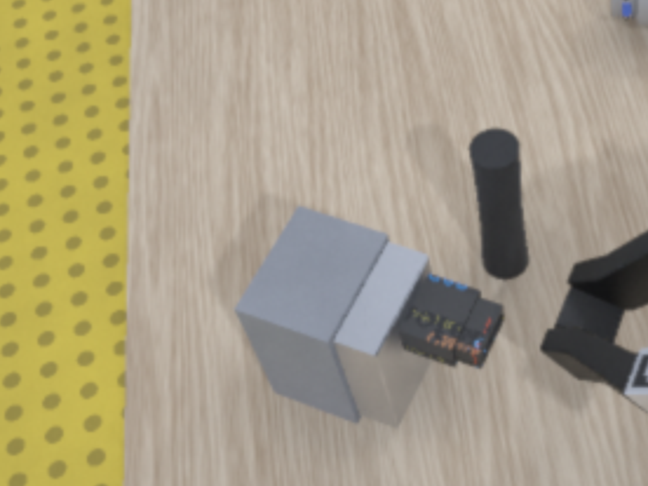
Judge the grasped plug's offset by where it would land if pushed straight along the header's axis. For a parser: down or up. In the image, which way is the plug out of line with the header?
up
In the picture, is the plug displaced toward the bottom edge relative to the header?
No
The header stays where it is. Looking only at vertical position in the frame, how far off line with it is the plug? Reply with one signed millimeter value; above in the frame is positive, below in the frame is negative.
+18 mm
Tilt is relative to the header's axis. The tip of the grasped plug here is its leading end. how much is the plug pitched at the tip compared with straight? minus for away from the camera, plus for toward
+13°
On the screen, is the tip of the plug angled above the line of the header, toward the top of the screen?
Yes
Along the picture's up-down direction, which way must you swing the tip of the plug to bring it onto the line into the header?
Downward
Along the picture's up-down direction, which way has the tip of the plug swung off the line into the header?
Upward
